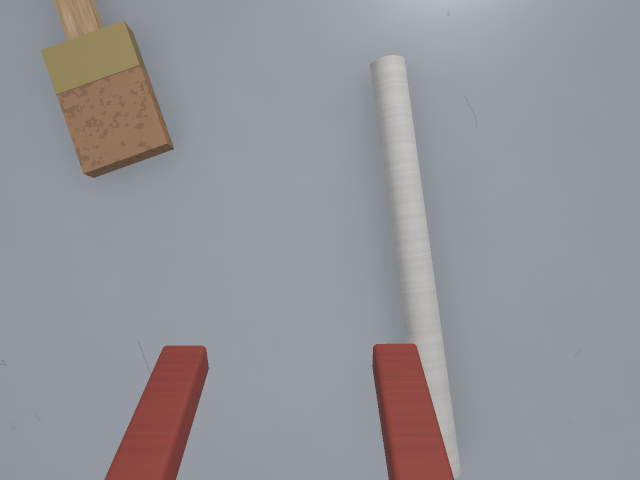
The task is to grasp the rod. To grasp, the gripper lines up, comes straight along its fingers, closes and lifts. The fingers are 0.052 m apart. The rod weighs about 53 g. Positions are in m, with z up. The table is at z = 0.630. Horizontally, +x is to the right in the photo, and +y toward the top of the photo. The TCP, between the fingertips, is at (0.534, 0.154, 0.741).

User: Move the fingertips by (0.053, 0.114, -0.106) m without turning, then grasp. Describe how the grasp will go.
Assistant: It's held firmly, and lifts cleanly.
